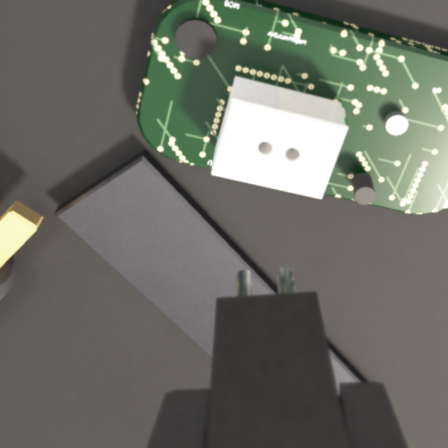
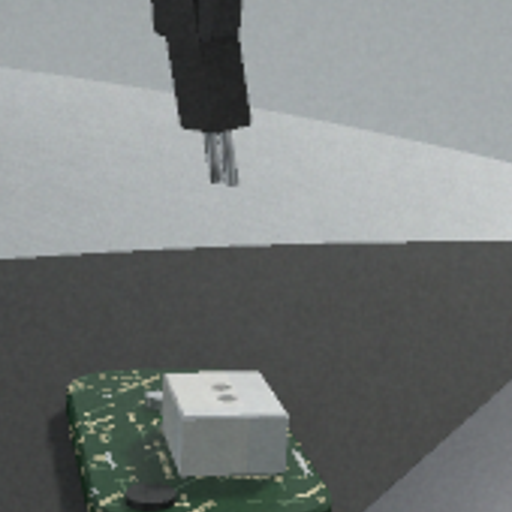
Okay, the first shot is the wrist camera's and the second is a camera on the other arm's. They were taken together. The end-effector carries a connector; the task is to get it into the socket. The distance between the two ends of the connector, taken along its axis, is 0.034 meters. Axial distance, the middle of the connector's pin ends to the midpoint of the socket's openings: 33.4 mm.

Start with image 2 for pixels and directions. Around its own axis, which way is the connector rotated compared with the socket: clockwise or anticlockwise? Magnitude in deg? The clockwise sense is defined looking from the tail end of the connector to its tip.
16° anticlockwise
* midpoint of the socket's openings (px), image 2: (223, 392)
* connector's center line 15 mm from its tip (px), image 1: (269, 355)
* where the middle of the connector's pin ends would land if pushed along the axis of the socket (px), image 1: (267, 139)
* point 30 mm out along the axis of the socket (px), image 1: (279, 271)
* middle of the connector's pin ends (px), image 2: (224, 183)
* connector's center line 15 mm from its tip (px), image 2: (209, 84)
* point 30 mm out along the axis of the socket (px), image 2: (233, 203)
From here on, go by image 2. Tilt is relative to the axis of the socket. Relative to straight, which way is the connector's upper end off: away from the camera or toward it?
Its upper end is off toward the camera.
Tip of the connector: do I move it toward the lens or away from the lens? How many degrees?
Toward the lens, 2°
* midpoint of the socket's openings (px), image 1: (278, 151)
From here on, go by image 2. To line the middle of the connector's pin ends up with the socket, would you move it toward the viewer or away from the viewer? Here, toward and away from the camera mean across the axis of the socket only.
away
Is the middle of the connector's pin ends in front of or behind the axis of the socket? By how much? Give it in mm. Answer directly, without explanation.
3 mm in front
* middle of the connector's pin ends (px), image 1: (264, 275)
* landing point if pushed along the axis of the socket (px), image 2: (213, 398)
